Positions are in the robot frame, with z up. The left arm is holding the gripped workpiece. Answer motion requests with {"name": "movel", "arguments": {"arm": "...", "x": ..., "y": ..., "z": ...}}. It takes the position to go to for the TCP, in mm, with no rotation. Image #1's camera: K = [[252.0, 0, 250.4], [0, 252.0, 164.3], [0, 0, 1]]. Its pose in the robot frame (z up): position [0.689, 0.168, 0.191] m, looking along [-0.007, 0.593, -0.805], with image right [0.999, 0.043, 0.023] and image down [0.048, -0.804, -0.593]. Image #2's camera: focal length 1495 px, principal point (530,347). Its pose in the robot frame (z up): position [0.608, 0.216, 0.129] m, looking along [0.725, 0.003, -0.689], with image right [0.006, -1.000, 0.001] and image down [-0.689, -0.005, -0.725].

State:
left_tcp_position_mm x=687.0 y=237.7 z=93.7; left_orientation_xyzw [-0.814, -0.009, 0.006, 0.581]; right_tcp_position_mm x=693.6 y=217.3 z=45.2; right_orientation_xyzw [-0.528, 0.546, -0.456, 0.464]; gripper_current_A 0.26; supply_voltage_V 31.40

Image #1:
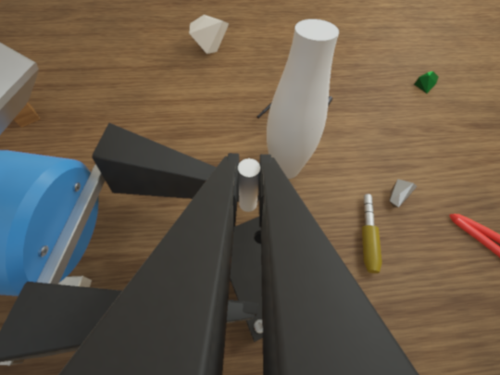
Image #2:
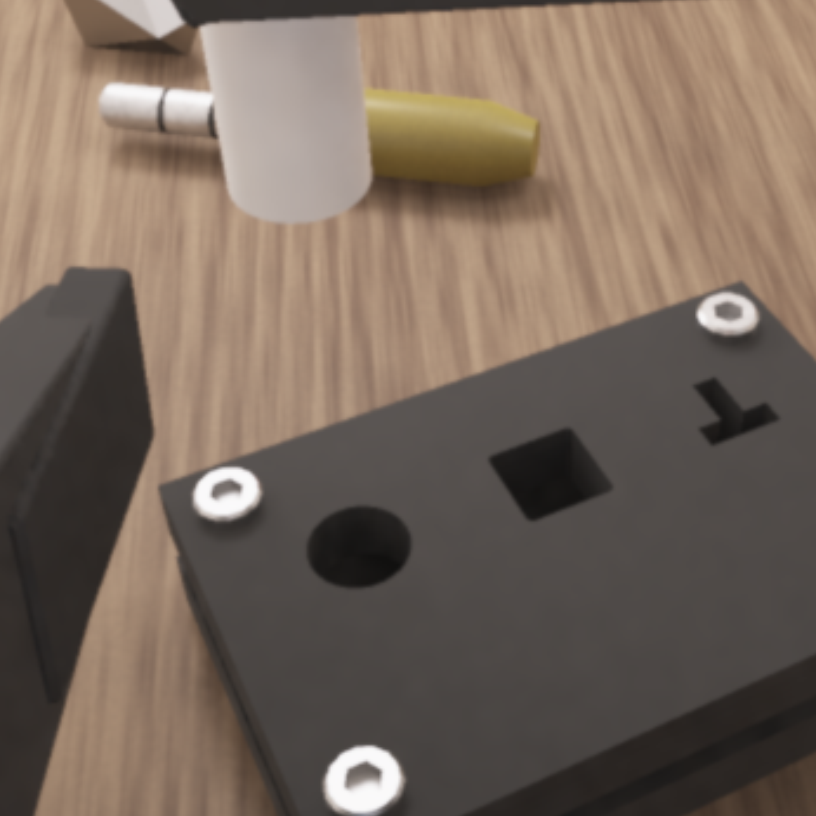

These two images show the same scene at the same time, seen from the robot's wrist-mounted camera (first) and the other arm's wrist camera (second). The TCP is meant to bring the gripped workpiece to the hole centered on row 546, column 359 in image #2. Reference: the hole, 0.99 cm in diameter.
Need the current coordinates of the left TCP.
x=687.0 y=237.7 z=93.7
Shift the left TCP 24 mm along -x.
{"name": "movel", "arguments": {"arm": "left", "x": 663.0, "y": 237.7, "z": 93.7}}
